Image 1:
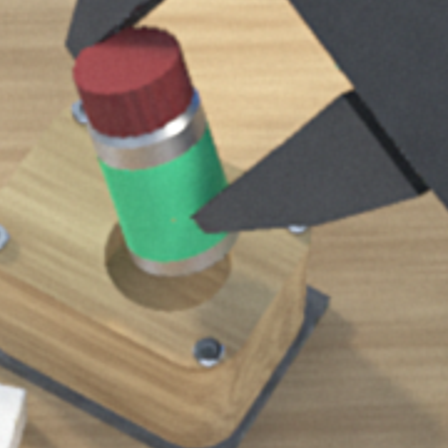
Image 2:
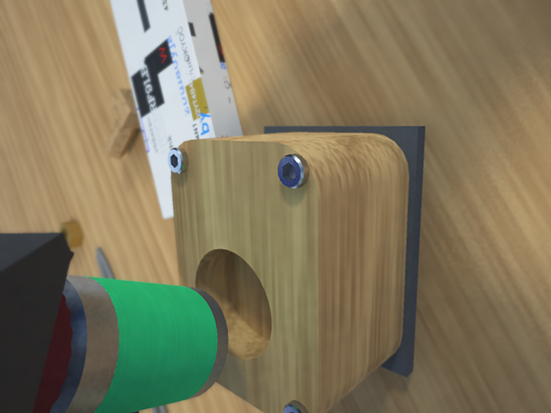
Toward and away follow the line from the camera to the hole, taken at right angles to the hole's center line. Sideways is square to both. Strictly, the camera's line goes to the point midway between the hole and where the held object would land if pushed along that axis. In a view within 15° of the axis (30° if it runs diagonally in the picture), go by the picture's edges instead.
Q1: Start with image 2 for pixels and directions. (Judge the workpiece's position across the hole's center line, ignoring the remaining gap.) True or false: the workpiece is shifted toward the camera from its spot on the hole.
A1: False
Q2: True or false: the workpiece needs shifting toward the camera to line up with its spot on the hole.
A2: True
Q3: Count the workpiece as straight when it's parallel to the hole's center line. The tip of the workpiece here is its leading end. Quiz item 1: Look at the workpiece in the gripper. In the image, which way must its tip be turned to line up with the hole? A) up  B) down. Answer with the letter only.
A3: A
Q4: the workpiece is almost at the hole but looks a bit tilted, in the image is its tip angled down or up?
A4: its tip is angled down.
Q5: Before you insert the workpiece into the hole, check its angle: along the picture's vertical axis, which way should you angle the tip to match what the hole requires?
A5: Up
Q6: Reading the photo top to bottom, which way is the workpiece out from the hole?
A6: Toward the bottom
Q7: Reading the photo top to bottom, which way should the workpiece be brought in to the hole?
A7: Toward the top
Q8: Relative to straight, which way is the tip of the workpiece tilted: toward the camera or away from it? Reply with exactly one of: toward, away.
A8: away
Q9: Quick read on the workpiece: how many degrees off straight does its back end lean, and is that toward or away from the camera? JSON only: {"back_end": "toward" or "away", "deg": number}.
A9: {"back_end": "toward", "deg": 22}
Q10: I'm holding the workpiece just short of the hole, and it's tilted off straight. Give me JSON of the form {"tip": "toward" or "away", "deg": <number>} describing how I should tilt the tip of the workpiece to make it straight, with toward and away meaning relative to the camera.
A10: {"tip": "toward", "deg": 22}
